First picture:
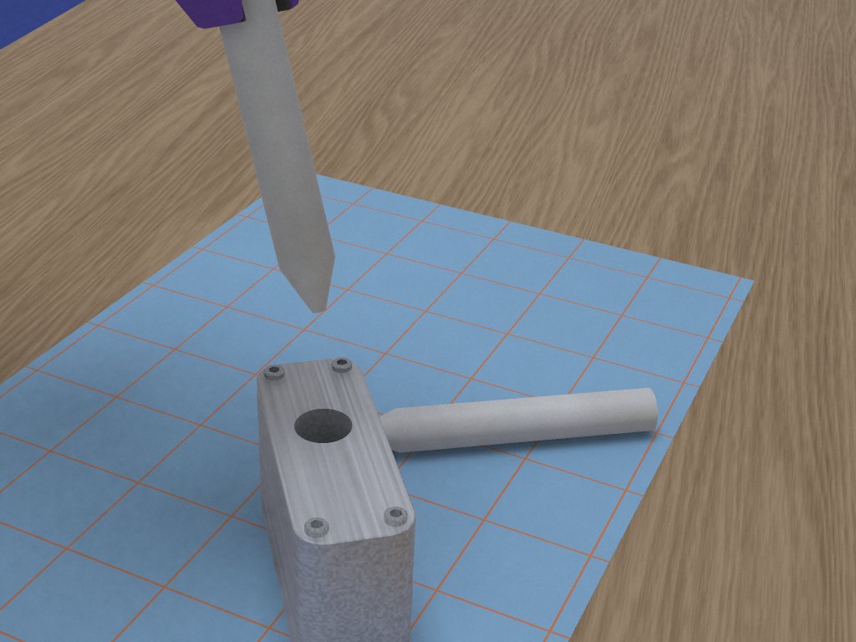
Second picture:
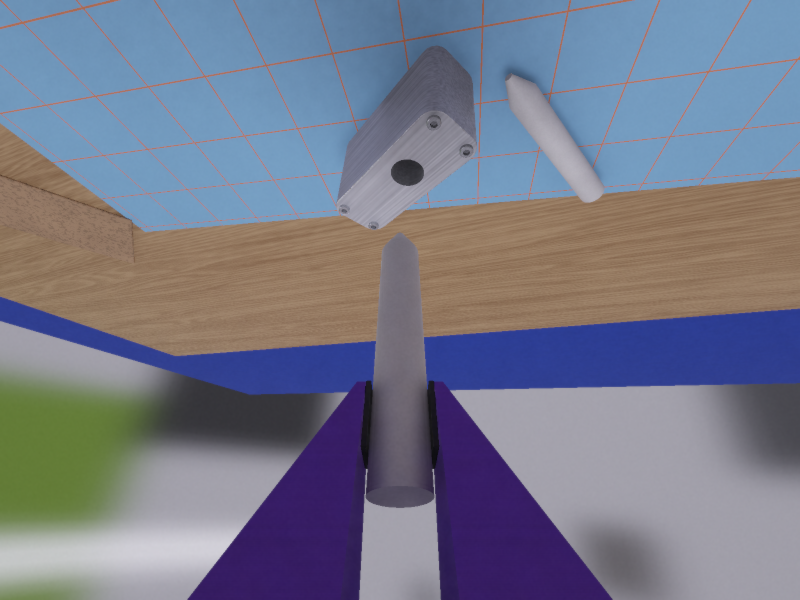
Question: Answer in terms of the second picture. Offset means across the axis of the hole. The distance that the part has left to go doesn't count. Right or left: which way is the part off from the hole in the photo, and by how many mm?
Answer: Left, 1 mm
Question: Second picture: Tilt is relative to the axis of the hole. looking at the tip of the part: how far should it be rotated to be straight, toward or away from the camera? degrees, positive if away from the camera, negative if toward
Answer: -19.5°
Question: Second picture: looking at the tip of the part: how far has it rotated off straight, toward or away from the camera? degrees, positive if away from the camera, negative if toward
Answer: +19.5°
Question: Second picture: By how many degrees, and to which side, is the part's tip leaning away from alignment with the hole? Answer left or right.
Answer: 2.4 degrees, left
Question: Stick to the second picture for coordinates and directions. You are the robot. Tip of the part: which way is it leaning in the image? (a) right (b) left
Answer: b
